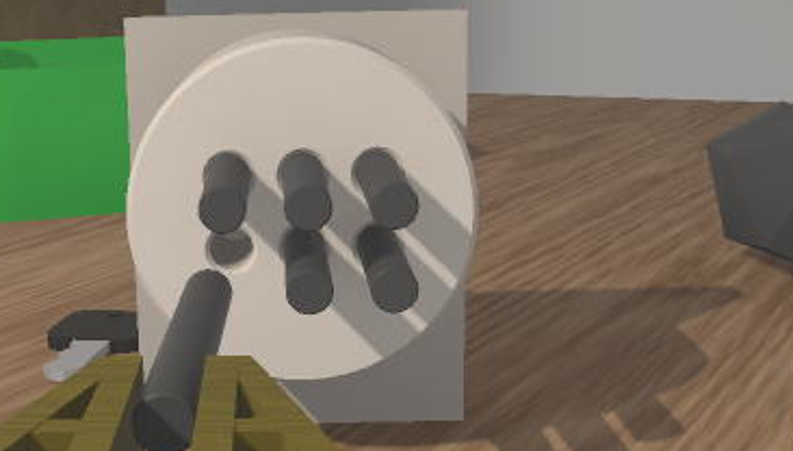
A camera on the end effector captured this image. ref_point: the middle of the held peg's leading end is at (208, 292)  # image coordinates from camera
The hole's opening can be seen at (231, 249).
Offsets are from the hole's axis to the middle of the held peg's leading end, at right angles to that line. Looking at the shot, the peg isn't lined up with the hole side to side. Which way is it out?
Left

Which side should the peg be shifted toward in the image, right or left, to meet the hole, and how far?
Right, 2.2 mm

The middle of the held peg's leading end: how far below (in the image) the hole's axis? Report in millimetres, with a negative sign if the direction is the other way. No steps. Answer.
-0.4

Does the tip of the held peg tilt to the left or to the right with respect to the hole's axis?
right

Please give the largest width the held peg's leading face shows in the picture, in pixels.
48 px

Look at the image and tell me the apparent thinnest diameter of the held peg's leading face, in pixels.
46 px

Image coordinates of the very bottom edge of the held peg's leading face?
(208, 315)

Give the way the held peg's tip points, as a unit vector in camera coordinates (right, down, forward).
[0.04, -0.21, 0.98]

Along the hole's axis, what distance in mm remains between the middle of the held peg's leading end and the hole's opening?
Can't tell exactly when looking along the axis: about 20 to 42 mm. A side view would settle it.

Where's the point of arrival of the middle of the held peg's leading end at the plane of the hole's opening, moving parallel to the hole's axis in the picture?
(217, 247)

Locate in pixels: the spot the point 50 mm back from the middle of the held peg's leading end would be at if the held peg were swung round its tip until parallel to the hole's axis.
(183, 415)

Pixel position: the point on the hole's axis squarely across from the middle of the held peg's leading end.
(224, 295)
